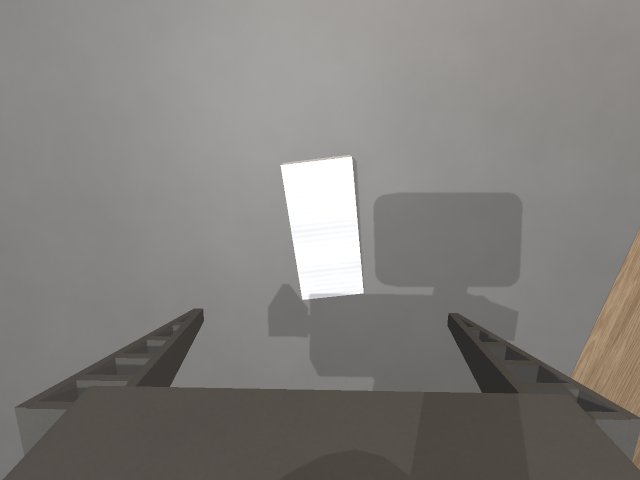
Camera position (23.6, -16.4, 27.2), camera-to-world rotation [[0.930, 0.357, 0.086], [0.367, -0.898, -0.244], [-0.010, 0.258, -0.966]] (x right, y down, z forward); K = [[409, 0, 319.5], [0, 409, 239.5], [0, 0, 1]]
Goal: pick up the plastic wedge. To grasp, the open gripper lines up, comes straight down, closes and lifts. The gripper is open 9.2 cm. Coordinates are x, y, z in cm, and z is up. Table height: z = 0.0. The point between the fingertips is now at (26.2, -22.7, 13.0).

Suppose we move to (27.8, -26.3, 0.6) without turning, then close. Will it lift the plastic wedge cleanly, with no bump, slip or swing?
No

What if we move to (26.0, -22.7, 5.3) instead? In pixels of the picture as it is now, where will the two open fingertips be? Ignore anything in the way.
(240, 253) and (405, 256)

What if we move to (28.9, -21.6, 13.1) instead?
(281, 314) and (527, 319)
